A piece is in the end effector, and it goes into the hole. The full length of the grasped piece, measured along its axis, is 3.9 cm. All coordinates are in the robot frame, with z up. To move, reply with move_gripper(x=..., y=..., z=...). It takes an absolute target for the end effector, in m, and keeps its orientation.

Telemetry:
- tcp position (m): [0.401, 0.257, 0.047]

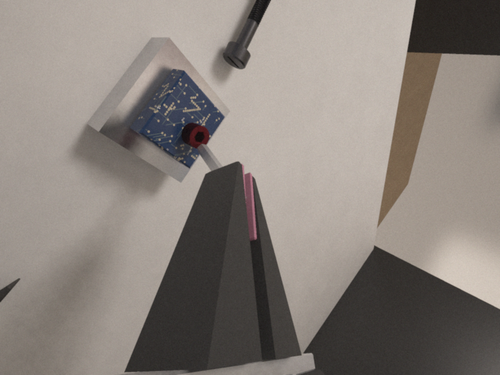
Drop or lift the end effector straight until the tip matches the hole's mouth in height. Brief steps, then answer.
Now at [0.401, 0.257, 0.047]
Move by [0.000, 0.000, -0.003]
x: 0.401 + 0.000 = 0.401
y: 0.257 + 0.000 = 0.257
z: 0.047 - 0.003 = 0.044
Answer: move_gripper(x=0.401, y=0.257, z=0.044)

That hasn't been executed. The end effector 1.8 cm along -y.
move_gripper(x=0.401, y=0.239, z=0.047)
